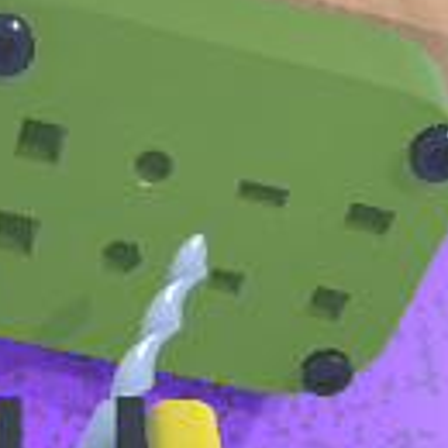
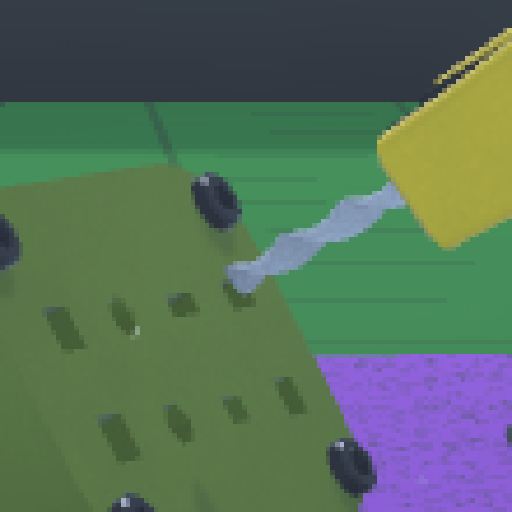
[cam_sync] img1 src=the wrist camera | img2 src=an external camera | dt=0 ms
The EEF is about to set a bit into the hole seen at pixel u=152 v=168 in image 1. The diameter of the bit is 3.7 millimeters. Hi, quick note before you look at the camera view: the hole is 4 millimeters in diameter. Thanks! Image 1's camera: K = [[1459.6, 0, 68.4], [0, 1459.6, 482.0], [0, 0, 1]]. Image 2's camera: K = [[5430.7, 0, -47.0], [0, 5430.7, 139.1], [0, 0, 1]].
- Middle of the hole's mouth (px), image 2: (124, 316)
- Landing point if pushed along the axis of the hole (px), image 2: (156, 327)
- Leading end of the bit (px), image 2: (236, 279)

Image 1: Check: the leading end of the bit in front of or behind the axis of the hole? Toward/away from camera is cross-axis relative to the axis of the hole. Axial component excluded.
Behind

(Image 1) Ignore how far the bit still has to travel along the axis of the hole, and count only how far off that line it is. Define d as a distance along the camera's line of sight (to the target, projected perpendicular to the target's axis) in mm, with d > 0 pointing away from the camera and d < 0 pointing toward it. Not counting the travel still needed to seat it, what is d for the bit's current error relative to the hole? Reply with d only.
3.6

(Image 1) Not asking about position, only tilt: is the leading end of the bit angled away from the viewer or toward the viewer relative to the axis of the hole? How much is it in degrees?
Away, 3.3°

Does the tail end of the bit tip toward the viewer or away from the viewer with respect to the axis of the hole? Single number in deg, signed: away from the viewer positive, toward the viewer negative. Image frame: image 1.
-3.3
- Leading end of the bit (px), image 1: (198, 248)

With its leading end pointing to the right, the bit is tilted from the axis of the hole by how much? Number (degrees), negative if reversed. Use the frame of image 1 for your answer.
18.9

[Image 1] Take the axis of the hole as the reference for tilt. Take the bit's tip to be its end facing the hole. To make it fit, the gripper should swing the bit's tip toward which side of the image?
Left
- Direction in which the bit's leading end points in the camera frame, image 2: [-0.58, 0.36, 0.73]
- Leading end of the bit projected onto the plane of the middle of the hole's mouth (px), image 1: (192, 193)
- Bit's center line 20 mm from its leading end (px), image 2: (364, 209)
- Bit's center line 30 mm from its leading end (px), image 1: (108, 430)
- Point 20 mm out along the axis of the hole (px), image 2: (280, 222)
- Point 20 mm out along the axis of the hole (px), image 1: (161, 279)
